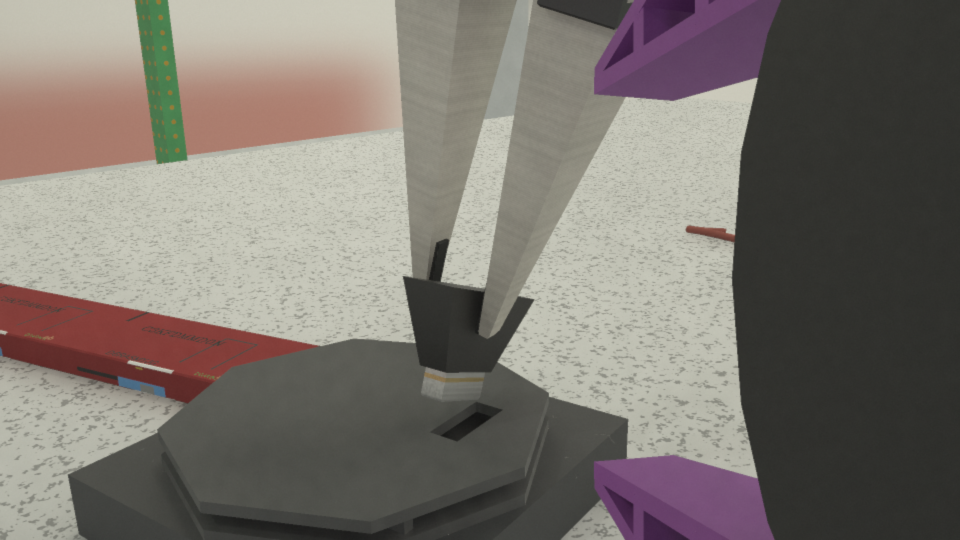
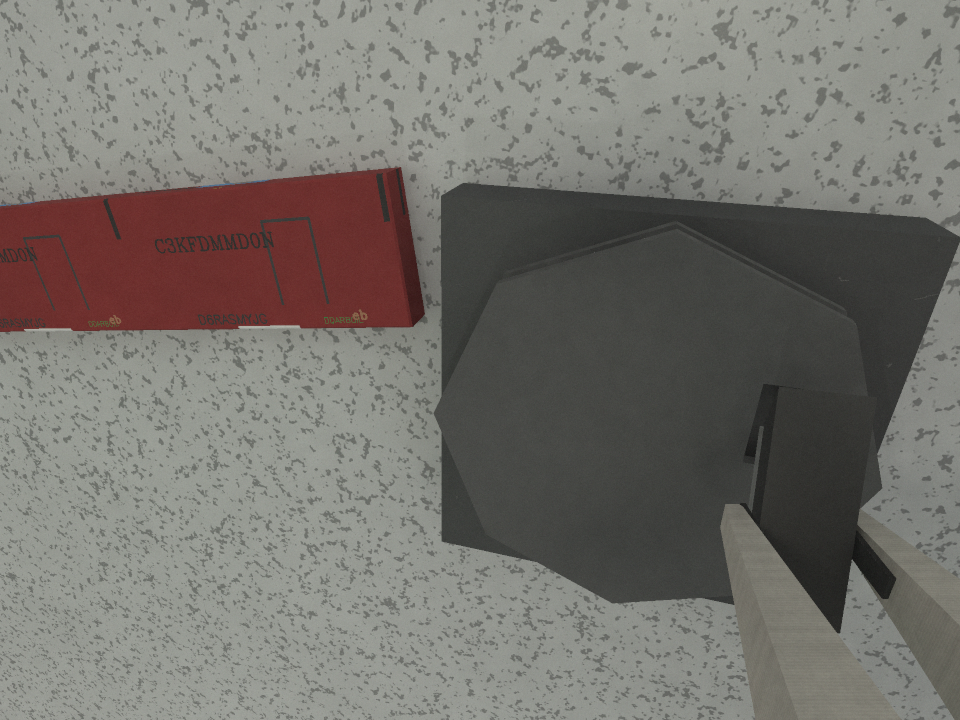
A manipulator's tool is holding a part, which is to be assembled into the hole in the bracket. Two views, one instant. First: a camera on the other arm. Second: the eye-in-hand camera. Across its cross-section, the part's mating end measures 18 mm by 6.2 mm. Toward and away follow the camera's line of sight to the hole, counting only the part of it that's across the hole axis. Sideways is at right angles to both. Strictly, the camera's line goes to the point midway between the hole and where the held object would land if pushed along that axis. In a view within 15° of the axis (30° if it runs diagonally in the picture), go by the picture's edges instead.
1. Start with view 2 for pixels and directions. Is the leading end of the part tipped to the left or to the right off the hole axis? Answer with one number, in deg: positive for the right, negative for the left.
-9

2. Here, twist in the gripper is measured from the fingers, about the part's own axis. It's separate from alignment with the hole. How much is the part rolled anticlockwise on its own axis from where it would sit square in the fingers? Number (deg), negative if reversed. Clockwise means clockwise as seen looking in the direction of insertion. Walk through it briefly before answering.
Across its leading end, its midline runs from (763, 507) to (774, 429)
Square in the fingers, that would run from (767, 508) to (770, 428)
So it's rolled about 5° clockwise
Answer: -5

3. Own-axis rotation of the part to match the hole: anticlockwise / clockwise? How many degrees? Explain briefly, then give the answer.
Across its leading end, its midline runs from (763, 507) to (774, 429)
Matched to the hole, that would run from (762, 507) to (775, 429)
So it's rolled about 2° anticlockwise
Answer: clockwise, 2°

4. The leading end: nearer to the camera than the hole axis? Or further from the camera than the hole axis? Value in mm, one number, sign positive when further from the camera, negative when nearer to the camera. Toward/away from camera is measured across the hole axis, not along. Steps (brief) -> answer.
View 2: leading end at (769, 468), hole at (773, 427)
View 1: leading end at (450, 397), hole at (467, 420)
Let g be the gap along the axis, d the offset away from view 2's camera, and s the offset to the right in view 2
s ≈ -3.2 mm
In view 2 it looks 8.1 mm out along the axis: 0.53 g + 0.85 d + 0.02 s = 8.1
In view 1 it looks 5.8 mm out along the axis: 0.89 g - 0.45 d - 0.09 s = 5.8
Solving: g = 8.4 mm, d = 4.4 mm
Answer: 4.4

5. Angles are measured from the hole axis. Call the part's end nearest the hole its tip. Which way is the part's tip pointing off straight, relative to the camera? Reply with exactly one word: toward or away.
away

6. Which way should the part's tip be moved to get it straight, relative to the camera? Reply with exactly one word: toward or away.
toward

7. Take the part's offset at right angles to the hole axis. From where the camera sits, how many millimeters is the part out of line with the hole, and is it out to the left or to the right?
3.2 mm, to the left
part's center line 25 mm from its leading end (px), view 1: (470, 300)
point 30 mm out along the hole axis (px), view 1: (464, 312)
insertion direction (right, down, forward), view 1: [0.02, 0.95, 0.31]
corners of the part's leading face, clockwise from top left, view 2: (759, 427), (789, 431), (778, 510), (748, 505)
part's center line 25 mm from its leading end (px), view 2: (804, 504)
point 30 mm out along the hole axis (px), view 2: (801, 515)
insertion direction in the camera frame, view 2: [0.26, -0.42, 0.87]
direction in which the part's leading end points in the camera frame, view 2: [0.23, -0.08, 0.97]
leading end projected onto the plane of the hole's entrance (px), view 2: (763, 446)
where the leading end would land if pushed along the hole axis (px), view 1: (451, 427)

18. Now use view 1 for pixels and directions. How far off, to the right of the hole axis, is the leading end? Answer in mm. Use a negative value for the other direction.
-4.0

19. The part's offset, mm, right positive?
-4.0 mm
